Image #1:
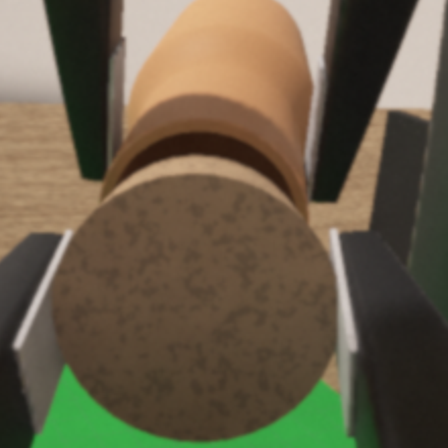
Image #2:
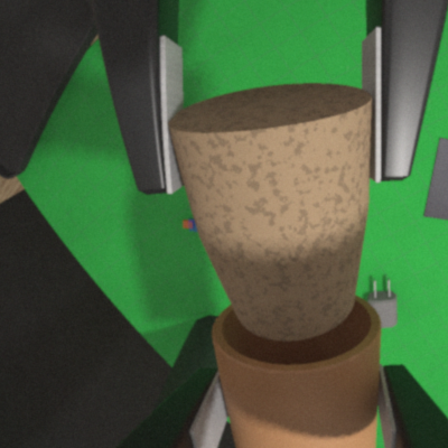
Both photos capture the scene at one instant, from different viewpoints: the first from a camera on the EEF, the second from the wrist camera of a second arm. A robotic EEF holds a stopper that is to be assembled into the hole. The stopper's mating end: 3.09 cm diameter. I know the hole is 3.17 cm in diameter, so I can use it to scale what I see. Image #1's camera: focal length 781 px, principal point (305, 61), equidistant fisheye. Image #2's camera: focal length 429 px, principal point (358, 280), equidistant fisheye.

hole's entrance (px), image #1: (202, 220)
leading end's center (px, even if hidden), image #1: (200, 232)
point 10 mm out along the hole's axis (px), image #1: (197, 246)
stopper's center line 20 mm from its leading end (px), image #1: (198, 267)
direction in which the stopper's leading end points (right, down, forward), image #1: [-0.12, -0.02, 0.99]
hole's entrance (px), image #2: (296, 320)
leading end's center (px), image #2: (294, 298)
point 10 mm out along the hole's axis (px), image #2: (293, 277)
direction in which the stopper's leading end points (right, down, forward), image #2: [0.03, 0.81, 0.59]
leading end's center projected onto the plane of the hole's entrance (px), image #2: (296, 321)
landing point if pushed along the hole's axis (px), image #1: (202, 219)

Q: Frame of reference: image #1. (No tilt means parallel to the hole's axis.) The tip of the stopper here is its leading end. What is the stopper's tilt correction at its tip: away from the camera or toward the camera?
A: The tip needs 12° toward the camera.

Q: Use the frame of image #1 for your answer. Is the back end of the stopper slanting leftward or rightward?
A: It slants rightward.

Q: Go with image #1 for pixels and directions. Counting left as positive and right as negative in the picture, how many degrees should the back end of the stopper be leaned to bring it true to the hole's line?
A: 2°

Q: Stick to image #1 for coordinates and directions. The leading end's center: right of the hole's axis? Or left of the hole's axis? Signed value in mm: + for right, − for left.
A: 0.0

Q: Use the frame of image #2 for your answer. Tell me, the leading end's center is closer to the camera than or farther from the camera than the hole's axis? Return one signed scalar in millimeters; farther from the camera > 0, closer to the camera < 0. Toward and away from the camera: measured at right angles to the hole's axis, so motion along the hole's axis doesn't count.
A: -0.2
